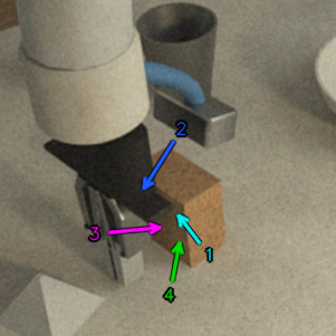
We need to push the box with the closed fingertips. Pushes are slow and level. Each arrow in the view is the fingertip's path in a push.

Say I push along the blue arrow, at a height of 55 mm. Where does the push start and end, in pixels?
From (173, 141) to (144, 188)

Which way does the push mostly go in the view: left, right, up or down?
down

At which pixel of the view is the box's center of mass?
(179, 207)

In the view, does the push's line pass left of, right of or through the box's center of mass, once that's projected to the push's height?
Left of it

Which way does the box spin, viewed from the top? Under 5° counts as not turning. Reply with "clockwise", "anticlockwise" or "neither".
anticlockwise
